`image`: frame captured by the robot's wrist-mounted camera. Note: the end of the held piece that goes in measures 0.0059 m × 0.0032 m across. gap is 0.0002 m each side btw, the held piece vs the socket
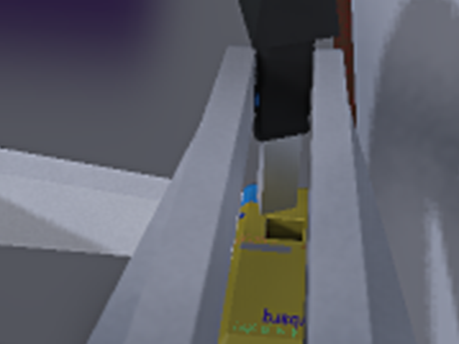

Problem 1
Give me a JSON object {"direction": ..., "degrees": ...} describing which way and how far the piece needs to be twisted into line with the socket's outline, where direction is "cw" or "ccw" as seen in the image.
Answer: {"direction": "cw", "degrees": 19.9}
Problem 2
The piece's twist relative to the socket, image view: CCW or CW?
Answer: CCW
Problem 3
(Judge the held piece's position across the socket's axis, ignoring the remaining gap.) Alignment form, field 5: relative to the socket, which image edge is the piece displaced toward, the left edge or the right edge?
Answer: Left edge
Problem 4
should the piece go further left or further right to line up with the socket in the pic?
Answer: further right
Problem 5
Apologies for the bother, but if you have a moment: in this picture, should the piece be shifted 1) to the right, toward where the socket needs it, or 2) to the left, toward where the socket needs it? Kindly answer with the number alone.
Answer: 1
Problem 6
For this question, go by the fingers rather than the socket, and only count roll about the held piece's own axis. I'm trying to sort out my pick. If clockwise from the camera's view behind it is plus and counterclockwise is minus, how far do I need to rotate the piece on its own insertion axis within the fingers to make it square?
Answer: 17.2°
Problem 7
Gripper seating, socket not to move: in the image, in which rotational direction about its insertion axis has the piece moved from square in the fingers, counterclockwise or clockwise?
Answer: Counterclockwise
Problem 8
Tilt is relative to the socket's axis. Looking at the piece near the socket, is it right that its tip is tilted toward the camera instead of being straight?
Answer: Yes
